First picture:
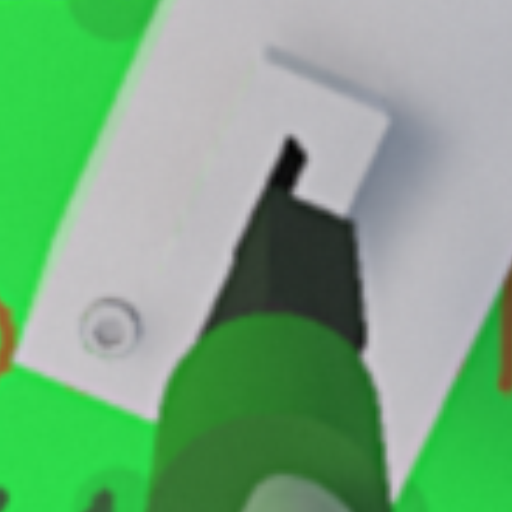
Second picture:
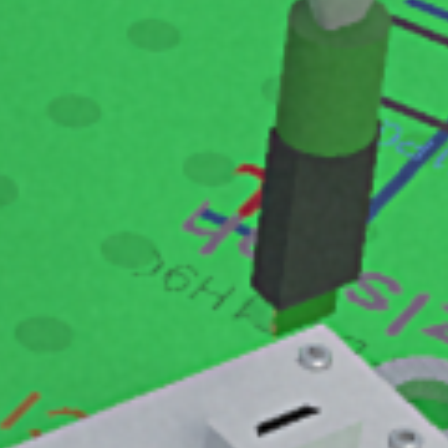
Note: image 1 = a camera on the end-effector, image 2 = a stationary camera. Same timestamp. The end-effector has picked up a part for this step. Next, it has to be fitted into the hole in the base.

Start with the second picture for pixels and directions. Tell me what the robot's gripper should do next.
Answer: It's lined up and straight, so slide it straight in.
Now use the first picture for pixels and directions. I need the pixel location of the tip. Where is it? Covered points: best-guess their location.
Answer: (270, 264)
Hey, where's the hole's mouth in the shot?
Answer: (272, 201)
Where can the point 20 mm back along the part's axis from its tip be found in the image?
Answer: (269, 362)
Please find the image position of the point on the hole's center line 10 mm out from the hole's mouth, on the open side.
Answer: (271, 239)
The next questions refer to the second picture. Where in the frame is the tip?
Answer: (299, 321)
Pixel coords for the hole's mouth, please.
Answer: (285, 419)
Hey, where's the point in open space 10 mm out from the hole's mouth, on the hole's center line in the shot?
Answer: (294, 358)
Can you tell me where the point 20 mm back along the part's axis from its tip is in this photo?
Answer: (316, 193)
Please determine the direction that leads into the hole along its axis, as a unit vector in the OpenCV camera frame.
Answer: [-0.06, 0.71, 0.71]
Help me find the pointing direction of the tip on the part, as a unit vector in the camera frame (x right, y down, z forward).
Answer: [-0.05, 0.71, 0.70]
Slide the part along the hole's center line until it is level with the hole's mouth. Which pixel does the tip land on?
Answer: (286, 419)
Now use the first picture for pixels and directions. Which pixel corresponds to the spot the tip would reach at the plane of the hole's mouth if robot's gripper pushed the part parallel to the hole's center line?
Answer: (272, 201)
